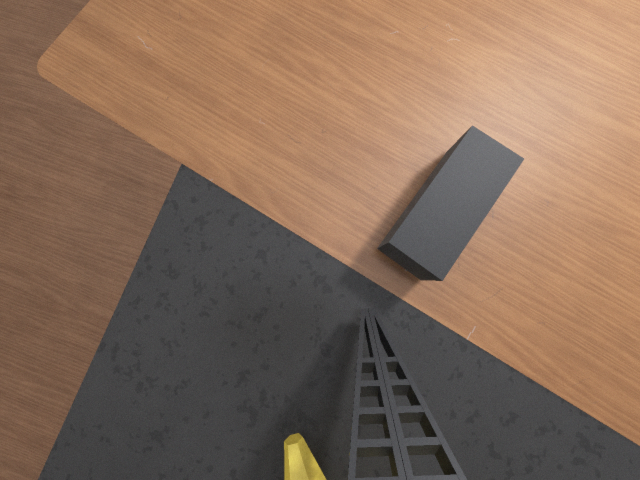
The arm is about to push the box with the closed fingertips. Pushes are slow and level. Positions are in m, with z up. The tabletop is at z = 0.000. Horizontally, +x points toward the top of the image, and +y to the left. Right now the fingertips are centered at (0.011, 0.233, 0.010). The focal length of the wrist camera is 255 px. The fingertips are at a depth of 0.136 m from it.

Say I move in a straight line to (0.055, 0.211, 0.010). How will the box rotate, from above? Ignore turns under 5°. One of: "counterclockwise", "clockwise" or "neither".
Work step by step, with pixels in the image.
The push goes from (367, 313) to (404, 232).
In the image, it goes mostly up.
The center of mass is at (445, 207). Projected to the push's height, it's at (441, 209).
The push's line passes left of the center of mass.
Pushing up, left of the center of mass, turns it clockwise.
Answer: clockwise

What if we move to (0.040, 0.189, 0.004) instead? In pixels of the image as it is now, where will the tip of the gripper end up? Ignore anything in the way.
(441, 260)

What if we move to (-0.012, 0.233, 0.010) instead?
(367, 358)
